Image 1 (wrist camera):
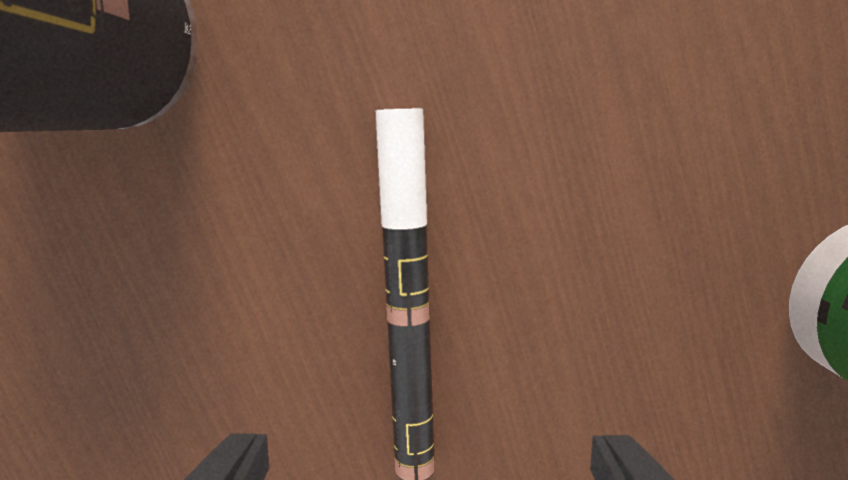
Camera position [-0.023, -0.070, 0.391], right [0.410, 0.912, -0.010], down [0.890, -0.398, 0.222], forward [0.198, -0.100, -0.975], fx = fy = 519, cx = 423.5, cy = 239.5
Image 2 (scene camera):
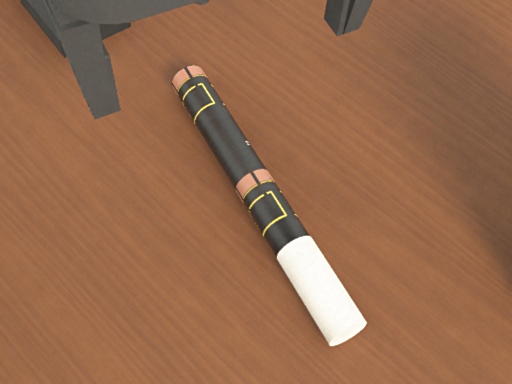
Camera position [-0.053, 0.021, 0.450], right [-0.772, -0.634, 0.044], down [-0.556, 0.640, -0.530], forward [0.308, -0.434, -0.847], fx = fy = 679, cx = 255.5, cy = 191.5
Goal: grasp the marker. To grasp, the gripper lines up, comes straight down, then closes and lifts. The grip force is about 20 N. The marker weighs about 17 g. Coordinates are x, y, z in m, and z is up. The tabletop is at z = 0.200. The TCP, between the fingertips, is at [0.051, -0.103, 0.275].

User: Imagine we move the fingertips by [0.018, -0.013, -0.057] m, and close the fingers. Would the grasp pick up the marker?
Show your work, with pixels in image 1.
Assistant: Open fingertips: [307, 406] and [527, 407]
Their height above the table: 0.019 m
Way in: clear.
Between the pads: nothing. They close 0.002 m short of it.
Answer: No.

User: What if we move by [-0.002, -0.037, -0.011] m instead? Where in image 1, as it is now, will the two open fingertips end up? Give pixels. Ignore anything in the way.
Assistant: [162, 467] and [451, 468]

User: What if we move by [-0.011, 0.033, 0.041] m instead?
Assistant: [340, 477] and [833, 479]

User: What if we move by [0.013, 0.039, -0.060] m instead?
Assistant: [428, 338] and [652, 338]
